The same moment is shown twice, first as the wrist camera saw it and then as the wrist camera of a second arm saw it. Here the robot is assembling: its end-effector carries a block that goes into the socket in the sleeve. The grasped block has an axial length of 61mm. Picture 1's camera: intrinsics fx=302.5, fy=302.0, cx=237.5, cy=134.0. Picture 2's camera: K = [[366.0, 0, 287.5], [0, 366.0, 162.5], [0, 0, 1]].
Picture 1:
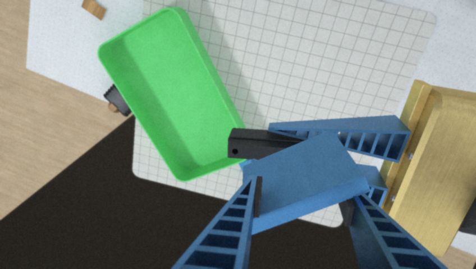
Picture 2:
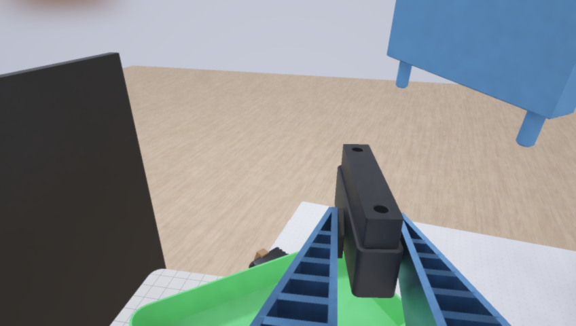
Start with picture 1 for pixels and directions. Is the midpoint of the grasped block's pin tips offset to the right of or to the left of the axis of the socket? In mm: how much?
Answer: right, 13.8 mm

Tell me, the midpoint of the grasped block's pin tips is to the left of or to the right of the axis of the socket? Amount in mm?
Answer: right, 13.8 mm

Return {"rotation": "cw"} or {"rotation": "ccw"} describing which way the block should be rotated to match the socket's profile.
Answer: {"rotation": "cw"}

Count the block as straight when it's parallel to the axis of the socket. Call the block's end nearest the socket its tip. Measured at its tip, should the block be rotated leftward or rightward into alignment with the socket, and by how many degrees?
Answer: Rightward, 5°

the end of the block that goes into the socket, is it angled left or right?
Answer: left

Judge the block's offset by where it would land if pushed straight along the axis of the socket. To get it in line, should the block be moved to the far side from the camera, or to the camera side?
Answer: To the far side from the camera, 18.3 mm.

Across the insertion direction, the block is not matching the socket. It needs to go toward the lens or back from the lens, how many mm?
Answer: Back from the lens, 18.3 mm.

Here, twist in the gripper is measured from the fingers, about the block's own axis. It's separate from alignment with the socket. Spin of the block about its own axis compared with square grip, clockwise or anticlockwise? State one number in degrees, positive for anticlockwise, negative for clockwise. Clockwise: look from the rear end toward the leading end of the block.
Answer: 27

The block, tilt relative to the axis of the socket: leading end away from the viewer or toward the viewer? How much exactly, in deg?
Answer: away, 1°

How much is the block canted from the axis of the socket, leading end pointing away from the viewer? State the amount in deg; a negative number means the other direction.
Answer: 1
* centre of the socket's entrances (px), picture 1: (265, 153)
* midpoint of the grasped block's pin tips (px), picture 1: (287, 147)
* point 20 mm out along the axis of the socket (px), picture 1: (264, 167)
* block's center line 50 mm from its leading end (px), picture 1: (299, 193)
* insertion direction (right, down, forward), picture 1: [0.13, -0.38, 0.92]
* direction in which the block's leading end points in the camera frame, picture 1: [0.04, -0.37, 0.93]
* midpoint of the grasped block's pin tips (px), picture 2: (453, 111)
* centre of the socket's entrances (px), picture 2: (367, 174)
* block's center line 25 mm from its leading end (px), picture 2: (479, 18)
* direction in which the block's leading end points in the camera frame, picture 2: [-0.03, 0.85, 0.52]
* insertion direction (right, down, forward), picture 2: [-0.02, 0.90, 0.44]
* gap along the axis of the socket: 27.9 mm
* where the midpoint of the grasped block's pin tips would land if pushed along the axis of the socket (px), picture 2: (434, 194)
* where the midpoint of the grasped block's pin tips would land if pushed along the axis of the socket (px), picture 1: (286, 130)
